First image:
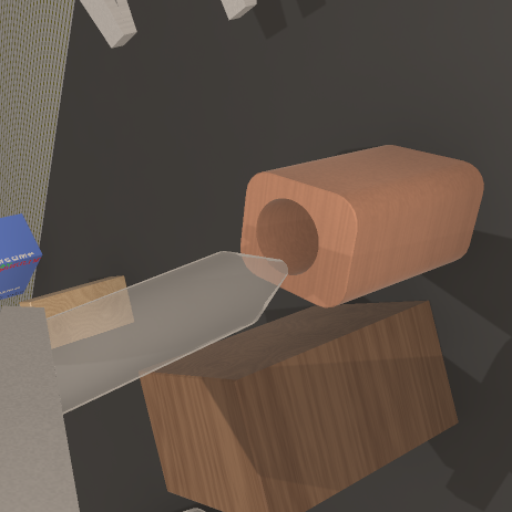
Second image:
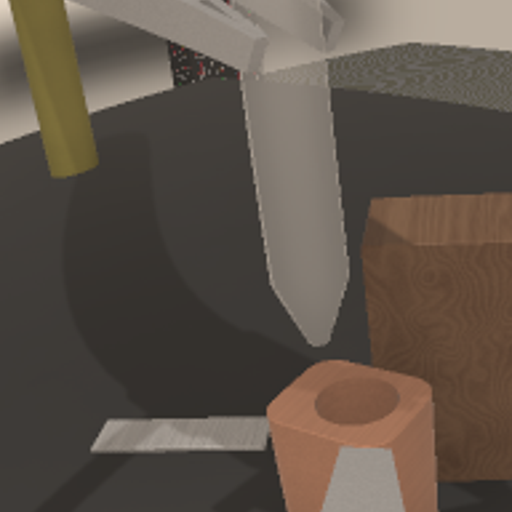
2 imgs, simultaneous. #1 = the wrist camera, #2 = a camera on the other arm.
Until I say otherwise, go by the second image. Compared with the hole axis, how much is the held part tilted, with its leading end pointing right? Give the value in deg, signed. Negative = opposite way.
0
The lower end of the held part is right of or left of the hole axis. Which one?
Left
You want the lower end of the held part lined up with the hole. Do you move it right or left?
Right
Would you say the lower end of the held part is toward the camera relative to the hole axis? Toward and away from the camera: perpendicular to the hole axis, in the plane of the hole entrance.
No
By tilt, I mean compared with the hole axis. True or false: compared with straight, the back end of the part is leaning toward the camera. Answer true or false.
false
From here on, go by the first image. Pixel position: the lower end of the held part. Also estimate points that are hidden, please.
[280, 268]
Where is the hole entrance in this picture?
[285, 237]
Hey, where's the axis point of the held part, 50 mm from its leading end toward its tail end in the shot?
[147, 325]
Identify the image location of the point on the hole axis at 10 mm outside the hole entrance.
[263, 243]
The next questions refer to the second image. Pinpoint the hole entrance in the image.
[356, 400]
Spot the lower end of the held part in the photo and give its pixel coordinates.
[319, 342]
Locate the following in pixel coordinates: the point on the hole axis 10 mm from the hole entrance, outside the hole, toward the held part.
[353, 370]
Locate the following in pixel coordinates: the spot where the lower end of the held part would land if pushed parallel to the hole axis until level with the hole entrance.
[325, 387]
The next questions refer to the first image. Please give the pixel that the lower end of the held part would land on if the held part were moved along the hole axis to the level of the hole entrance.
[316, 256]
